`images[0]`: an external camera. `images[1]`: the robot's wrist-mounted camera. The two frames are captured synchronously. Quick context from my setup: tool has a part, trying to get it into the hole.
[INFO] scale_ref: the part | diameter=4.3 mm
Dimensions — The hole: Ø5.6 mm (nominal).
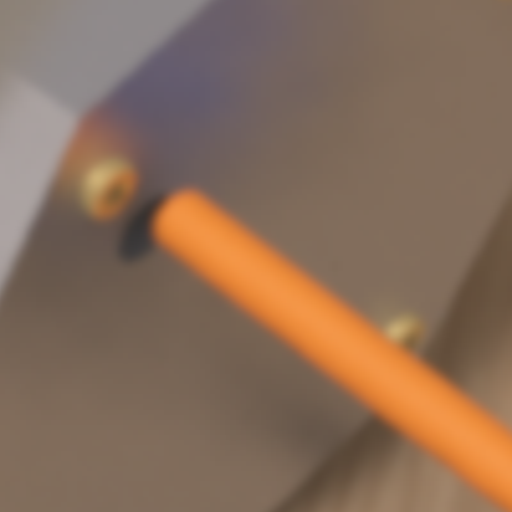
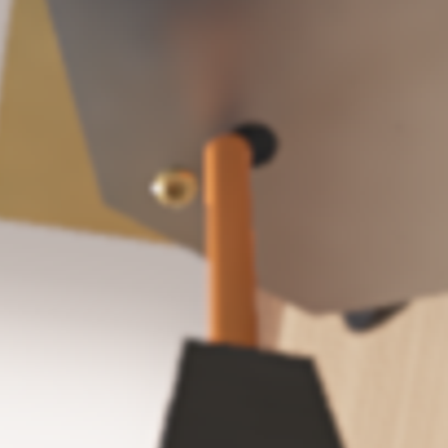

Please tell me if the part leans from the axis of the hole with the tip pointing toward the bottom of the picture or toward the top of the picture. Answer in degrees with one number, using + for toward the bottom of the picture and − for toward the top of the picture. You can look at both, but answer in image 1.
-2.0
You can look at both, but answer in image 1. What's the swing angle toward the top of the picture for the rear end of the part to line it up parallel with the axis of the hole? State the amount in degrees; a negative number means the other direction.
2.0
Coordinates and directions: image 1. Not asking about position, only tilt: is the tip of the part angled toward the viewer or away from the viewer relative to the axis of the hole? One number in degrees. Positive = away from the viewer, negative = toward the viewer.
2.2
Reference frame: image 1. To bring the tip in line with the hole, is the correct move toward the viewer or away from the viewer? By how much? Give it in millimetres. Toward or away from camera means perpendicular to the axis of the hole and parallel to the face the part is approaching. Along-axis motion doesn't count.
away, 1.8 mm
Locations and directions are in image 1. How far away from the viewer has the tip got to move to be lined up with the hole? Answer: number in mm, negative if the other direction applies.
1.8
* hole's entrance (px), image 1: [146, 229]
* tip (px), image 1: [174, 214]
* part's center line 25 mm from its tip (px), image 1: [441, 420]
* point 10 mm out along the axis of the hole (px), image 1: [252, 305]
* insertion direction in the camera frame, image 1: [-0.65, -0.57, 0.51]
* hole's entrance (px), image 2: [252, 145]
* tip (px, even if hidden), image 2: [228, 150]
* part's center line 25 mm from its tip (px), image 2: [233, 305]
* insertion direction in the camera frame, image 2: [-0.04, -0.62, 0.78]
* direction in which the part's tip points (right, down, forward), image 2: [-0.03, -0.66, 0.75]
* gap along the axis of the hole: 2.0 mm
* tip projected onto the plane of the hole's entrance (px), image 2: [227, 140]
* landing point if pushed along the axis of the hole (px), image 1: [153, 199]
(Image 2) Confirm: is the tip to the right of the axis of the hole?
no
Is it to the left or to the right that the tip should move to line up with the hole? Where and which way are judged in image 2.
right
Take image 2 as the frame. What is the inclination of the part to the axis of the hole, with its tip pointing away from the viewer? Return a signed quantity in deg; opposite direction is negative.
-2.8
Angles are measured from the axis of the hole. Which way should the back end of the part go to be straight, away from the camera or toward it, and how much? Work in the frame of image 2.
Toward the camera, 2.8 degrees.
